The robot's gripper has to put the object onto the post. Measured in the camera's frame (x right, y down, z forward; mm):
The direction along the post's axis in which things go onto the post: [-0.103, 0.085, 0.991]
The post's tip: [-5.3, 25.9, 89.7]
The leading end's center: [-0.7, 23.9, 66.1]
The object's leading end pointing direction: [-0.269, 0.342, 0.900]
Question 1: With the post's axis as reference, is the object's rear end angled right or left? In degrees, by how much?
right, 10 deg

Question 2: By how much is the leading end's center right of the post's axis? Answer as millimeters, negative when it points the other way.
+2.1

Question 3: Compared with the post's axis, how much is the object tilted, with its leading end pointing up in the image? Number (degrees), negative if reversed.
-15
